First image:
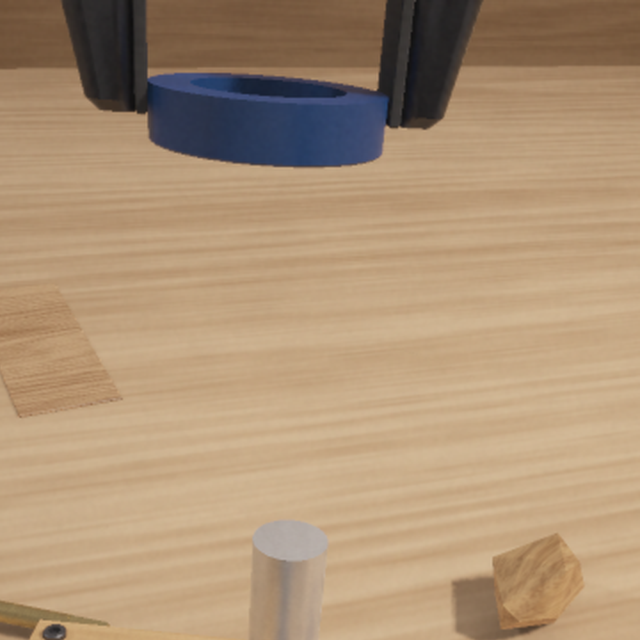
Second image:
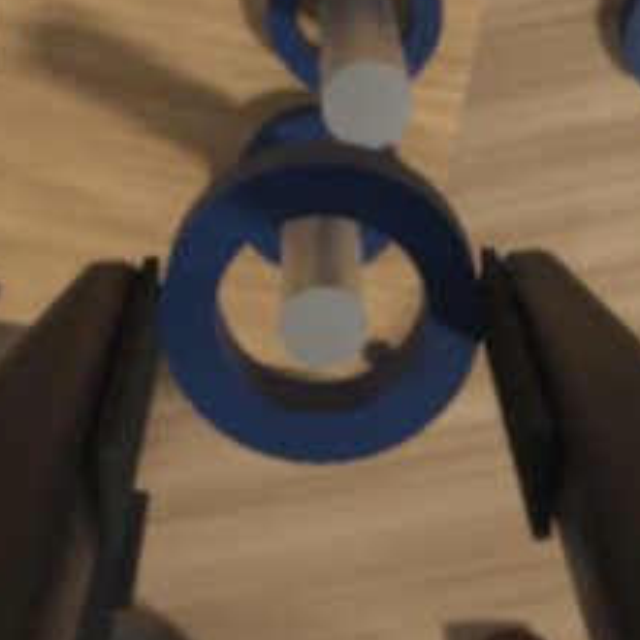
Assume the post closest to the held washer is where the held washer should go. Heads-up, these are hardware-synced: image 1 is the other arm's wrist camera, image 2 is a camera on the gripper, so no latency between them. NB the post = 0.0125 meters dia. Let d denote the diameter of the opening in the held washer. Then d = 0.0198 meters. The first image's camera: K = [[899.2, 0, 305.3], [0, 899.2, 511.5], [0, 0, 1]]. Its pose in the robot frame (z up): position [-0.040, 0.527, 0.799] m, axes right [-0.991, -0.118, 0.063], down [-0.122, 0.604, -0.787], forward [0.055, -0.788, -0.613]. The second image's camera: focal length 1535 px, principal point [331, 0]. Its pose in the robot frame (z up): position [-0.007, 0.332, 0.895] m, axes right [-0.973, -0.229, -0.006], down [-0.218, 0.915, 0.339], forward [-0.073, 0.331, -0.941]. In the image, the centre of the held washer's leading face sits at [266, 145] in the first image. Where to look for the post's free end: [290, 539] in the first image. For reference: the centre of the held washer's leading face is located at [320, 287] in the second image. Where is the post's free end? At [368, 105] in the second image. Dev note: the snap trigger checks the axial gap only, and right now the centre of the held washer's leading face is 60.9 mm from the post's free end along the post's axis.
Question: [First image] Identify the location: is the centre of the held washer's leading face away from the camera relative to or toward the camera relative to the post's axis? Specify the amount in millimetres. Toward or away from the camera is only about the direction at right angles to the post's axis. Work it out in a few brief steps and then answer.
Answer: The first image: leading end at [266, 145], post at [290, 539]
The second image: leading end at [320, 287], post at [368, 105]
Let g be the gap along the axis, d the offset away from the first image's camera, and s the offset to the right in the first image
s ≈ -7.0 mm
In the first image it looks 50.8 mm out along the axis: 0.84 g + 0.54 d + 0.01 s = 50.8
In the second image it looks 16.9 mm out along the axis: 0.29 g - 0.93 d + 0.24 s = 16.9
Solving: g = 61.1 mm, d = -0.9 mm
=> Toward, 0.9 mm
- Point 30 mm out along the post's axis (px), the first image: [303, 369]
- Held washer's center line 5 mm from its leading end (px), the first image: [268, 103]
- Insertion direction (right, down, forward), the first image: [-0.07, 0.86, 0.51]
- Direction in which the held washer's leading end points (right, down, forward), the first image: [-0.07, 0.86, 0.51]
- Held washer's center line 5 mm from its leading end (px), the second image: [321, 308]
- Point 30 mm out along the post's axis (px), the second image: [378, 179]
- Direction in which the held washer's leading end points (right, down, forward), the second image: [-0.02, -0.22, 0.98]
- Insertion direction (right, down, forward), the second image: [-0.02, -0.22, 0.98]
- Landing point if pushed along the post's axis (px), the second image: [316, 106]
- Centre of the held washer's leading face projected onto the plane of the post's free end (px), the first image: [248, 540]

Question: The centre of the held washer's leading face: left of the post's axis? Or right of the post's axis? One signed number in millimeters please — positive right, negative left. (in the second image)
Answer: -7.0
